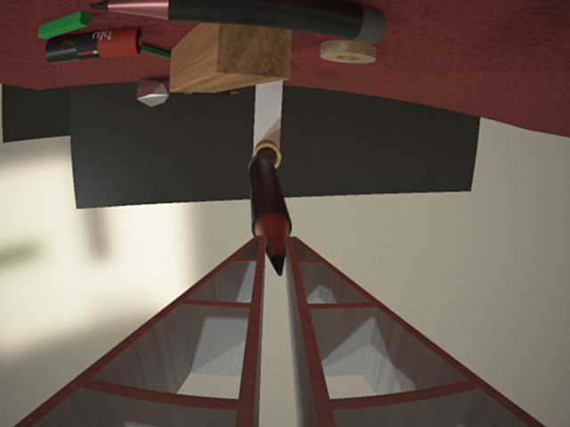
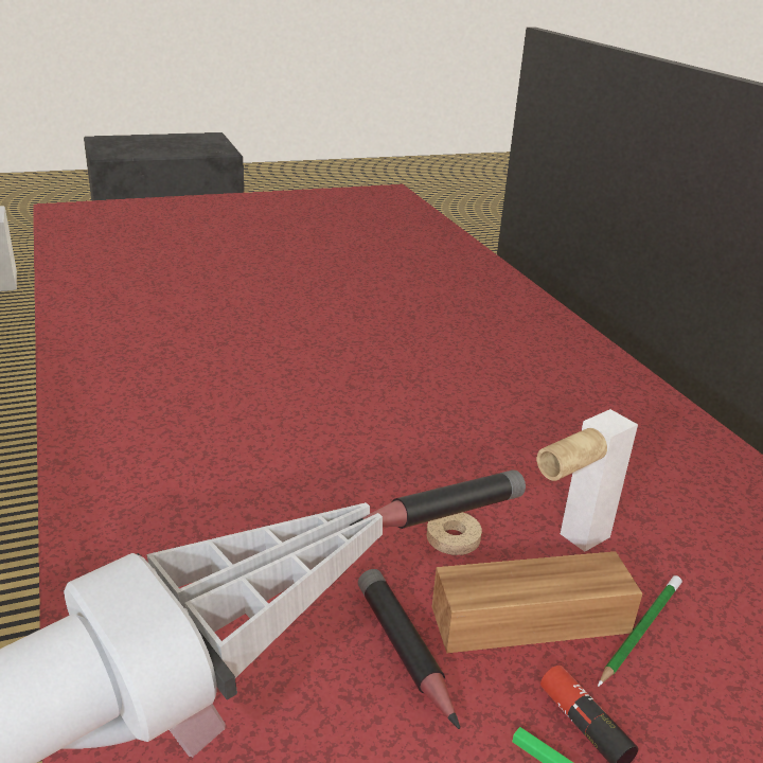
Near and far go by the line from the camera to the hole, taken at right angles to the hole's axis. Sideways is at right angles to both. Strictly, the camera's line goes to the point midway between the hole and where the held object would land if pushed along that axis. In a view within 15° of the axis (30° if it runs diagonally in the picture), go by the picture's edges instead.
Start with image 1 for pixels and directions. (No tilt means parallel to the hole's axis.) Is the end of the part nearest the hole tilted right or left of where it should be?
left

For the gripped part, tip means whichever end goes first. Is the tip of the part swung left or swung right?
It's swung left.

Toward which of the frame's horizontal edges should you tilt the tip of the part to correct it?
Toward the bottom edge

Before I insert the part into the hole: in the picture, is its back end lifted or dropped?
Dropped

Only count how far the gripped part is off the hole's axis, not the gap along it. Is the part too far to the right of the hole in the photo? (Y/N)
N

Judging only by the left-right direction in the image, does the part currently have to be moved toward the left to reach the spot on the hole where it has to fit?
No

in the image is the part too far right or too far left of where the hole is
too far left
